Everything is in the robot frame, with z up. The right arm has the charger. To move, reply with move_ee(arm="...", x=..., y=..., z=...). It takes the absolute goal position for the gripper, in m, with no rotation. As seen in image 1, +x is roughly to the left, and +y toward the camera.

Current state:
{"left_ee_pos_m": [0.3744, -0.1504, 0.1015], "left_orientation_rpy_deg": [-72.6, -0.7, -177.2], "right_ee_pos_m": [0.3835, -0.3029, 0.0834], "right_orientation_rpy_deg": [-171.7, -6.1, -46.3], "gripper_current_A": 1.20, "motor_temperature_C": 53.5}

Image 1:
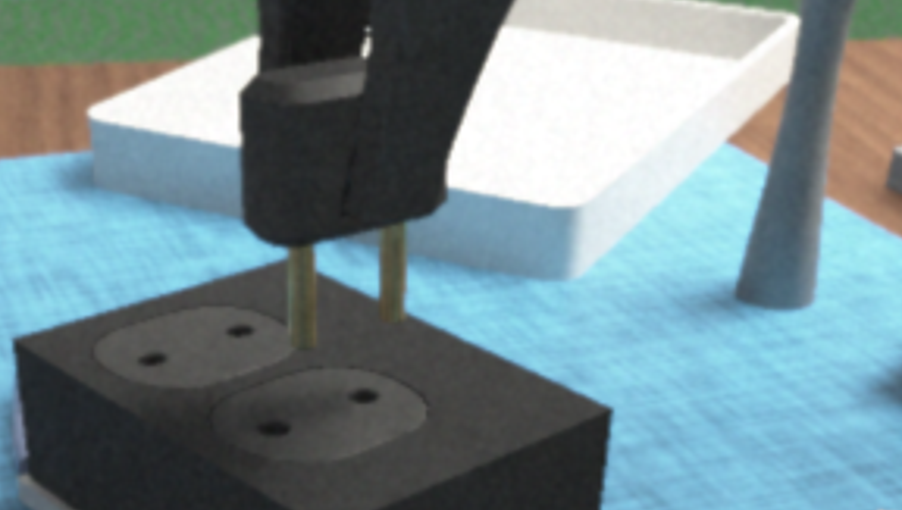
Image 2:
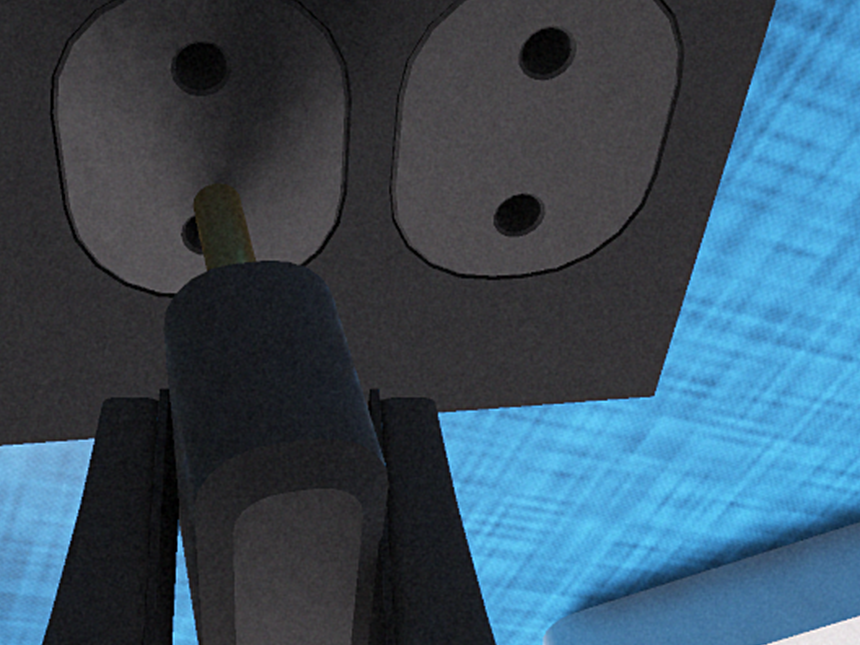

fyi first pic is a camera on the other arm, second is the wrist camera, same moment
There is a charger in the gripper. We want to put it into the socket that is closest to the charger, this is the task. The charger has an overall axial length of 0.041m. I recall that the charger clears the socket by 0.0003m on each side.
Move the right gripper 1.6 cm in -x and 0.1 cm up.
move_ee(arm="right", x=0.3675, y=-0.3029, z=0.0844)
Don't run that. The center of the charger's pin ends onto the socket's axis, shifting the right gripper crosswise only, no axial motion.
move_ee(arm="right", x=0.3880, y=-0.2983, z=0.0834)
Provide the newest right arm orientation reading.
[-171.7, -6.1, -46.3]
